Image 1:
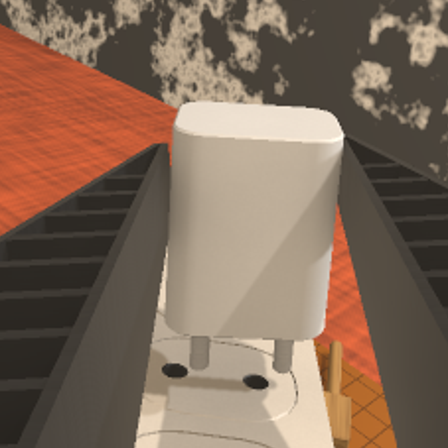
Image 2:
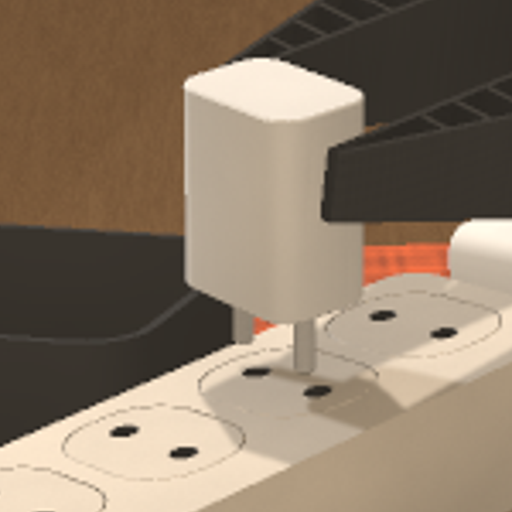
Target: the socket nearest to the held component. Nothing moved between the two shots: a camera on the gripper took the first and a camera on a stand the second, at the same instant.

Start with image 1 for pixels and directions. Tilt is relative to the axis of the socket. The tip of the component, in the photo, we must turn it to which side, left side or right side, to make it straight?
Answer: left

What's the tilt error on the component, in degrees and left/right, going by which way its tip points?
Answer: 6° right

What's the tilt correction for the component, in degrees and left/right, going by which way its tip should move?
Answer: 6° left

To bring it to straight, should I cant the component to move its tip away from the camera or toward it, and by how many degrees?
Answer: Tip toward the camera, 4°

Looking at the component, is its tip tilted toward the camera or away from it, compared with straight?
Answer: away

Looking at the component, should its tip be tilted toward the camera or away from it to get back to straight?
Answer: toward

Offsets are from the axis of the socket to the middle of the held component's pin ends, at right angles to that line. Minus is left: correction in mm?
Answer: -5.3 mm

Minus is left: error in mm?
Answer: 5.3 mm

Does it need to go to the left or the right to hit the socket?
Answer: left
